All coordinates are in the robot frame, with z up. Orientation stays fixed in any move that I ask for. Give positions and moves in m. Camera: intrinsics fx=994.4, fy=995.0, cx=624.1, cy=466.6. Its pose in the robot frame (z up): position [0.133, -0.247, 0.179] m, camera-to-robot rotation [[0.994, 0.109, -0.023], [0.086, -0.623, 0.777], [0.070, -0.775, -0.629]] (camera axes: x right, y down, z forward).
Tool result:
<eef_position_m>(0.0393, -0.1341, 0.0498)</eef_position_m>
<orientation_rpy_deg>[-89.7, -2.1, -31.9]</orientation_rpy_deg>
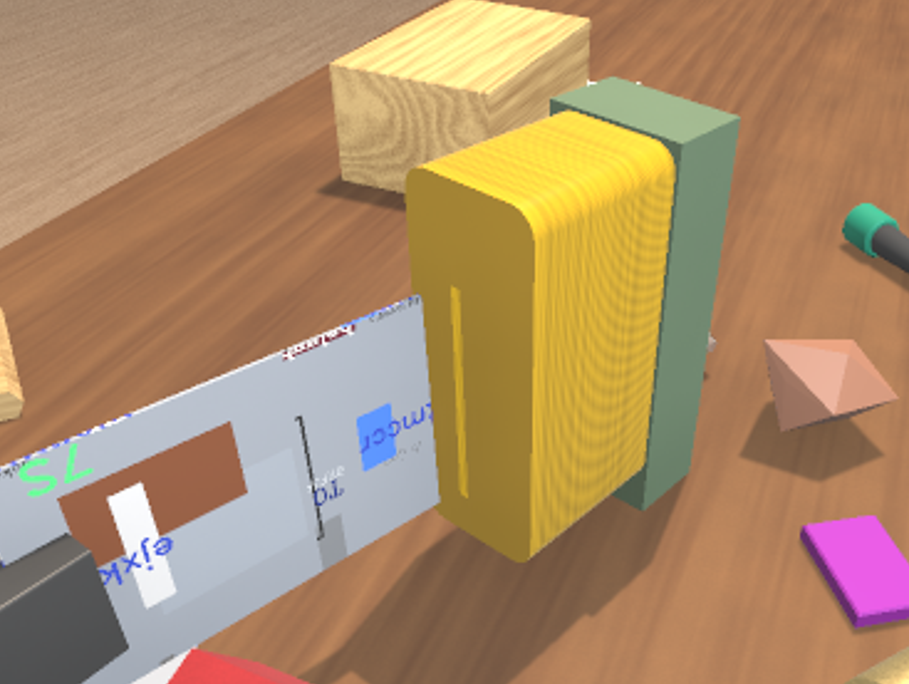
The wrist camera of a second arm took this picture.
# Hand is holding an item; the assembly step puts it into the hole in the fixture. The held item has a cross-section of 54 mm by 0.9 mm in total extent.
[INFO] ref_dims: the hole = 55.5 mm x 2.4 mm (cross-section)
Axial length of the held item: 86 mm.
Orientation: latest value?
[-89.7, -2.1, -31.9]
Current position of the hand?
(0.0393, -0.1341, 0.0498)
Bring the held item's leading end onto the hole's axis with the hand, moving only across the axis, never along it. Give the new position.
(0.0424, -0.1360, 0.0502)
